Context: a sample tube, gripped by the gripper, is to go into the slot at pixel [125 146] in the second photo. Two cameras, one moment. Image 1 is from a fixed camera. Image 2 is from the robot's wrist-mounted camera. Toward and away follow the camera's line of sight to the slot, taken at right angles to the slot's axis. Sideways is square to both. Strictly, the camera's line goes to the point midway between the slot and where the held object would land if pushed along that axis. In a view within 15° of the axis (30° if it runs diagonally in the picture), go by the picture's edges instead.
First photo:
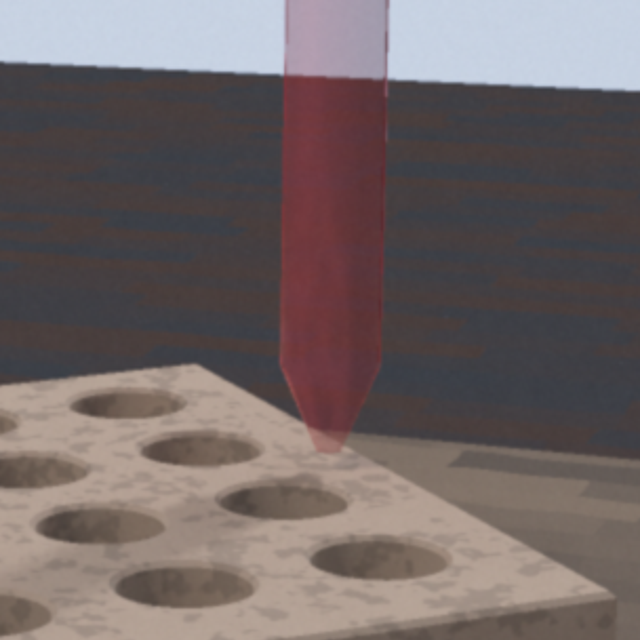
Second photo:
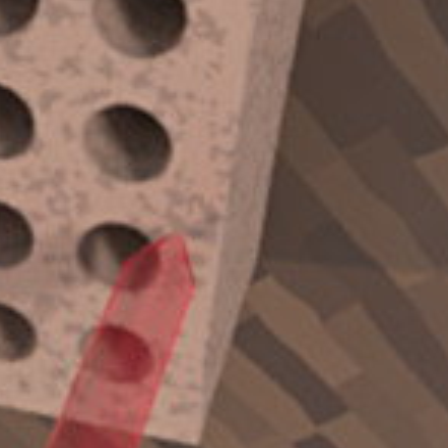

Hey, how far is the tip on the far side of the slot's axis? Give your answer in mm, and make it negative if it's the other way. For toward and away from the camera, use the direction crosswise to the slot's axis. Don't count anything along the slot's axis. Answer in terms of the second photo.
+8
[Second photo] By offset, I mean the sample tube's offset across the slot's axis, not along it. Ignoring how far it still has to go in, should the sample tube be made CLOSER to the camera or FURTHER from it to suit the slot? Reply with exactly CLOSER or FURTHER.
CLOSER
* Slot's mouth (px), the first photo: (200, 448)
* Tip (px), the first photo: (328, 450)
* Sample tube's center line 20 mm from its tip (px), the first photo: (332, 235)
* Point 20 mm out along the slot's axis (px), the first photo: (201, 239)
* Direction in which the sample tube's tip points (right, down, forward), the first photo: [0.02, 0.96, 0.27]
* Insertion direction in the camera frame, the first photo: [0.02, 0.96, 0.27]
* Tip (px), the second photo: (175, 239)
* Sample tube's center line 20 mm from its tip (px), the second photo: (131, 346)
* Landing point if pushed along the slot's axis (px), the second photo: (179, 230)
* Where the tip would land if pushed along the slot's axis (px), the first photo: (328, 469)
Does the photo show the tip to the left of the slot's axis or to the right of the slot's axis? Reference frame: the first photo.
Right
